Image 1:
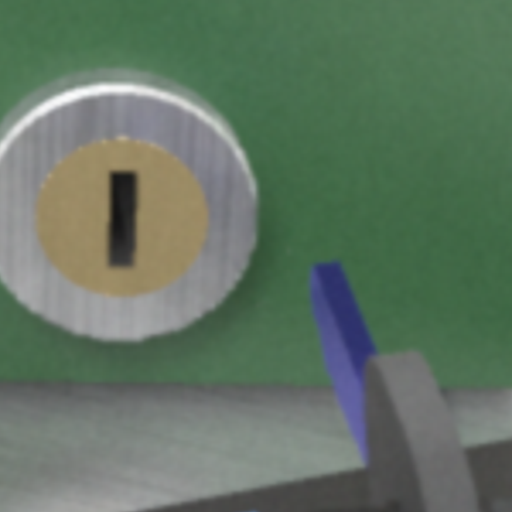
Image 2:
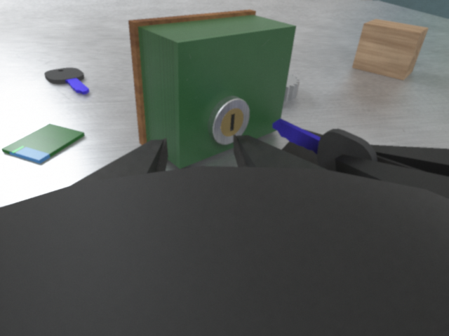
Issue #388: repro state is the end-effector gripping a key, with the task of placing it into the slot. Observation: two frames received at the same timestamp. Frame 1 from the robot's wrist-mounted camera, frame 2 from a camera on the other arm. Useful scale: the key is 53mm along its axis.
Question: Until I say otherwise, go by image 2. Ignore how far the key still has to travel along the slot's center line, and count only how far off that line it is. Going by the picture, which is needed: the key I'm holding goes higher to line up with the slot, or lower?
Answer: lower

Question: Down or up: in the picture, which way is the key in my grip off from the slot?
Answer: up

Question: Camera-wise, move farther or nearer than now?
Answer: Nearer

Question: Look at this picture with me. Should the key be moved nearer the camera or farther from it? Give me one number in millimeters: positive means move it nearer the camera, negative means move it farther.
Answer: +12.9 mm

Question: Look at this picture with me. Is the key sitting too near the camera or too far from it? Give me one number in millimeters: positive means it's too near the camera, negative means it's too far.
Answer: -12.9 mm

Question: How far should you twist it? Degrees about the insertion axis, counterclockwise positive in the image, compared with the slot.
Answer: -10.1

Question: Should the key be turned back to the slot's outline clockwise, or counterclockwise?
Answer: clockwise

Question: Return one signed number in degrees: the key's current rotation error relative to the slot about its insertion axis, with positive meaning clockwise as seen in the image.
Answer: -10.1
